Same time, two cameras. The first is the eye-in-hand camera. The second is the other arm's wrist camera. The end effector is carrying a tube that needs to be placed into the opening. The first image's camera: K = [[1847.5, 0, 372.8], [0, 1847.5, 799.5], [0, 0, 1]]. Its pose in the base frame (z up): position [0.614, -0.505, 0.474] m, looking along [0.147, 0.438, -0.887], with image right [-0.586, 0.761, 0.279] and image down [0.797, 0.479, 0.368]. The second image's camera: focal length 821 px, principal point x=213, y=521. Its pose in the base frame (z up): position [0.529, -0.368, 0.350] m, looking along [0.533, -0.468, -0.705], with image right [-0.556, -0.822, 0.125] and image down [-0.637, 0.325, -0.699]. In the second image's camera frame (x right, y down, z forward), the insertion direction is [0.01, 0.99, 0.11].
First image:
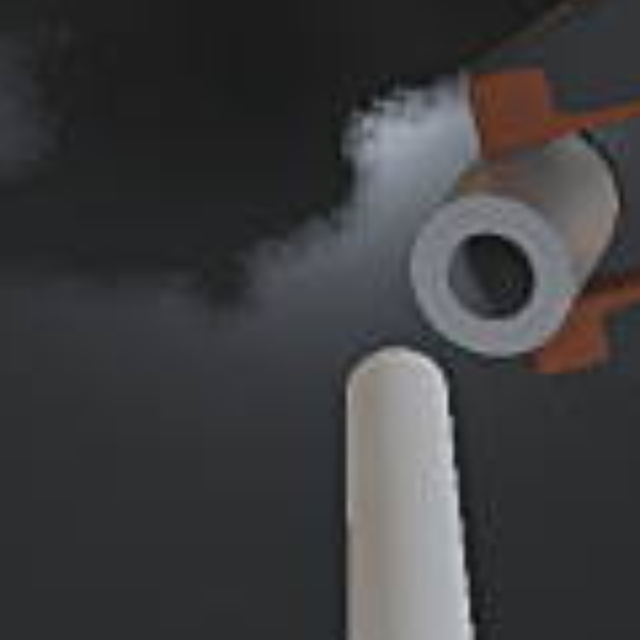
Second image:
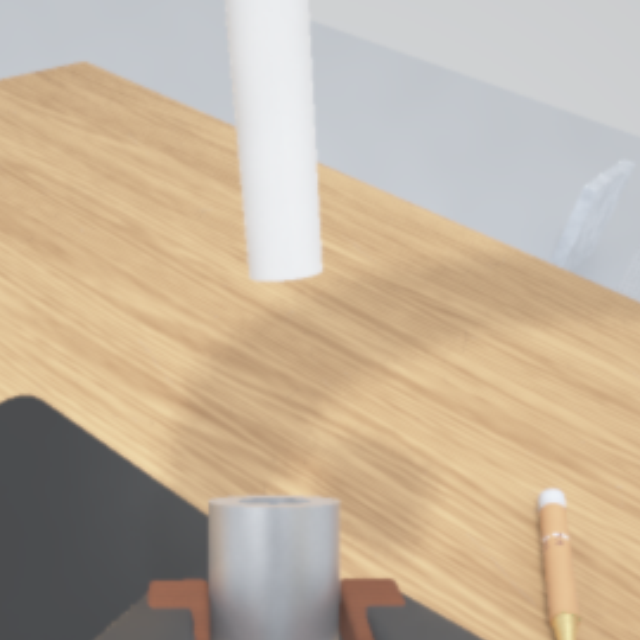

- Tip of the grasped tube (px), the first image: x=396, y=394
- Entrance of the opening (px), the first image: x=490, y=277
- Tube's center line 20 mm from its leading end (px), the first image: x=402, y=501
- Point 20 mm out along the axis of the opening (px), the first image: x=438, y=356
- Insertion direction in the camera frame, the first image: [0.32, -0.62, 0.72]
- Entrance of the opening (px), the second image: x=273, y=500
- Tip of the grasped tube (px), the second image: x=285, y=273
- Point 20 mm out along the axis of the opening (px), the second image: x=274, y=360
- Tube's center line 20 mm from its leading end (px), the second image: x=274, y=115
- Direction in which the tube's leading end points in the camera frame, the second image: [0.11, 0.90, 0.43]
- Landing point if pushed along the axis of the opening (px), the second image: x=284, y=500
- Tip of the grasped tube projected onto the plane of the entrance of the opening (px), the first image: x=484, y=264
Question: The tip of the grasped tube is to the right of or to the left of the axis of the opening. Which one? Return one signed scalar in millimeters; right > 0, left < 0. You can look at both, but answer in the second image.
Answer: 1.6
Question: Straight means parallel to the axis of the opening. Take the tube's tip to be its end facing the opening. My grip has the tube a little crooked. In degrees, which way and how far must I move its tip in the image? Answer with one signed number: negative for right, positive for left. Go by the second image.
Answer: 4.4°
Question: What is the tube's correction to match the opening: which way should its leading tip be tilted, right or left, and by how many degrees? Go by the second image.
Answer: Left, 4.4 degrees
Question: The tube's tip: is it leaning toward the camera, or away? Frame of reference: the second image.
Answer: away
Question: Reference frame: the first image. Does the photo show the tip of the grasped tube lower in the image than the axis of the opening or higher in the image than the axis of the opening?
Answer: Higher
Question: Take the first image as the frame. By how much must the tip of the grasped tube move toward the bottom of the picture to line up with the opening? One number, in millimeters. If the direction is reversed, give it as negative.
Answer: 1.5
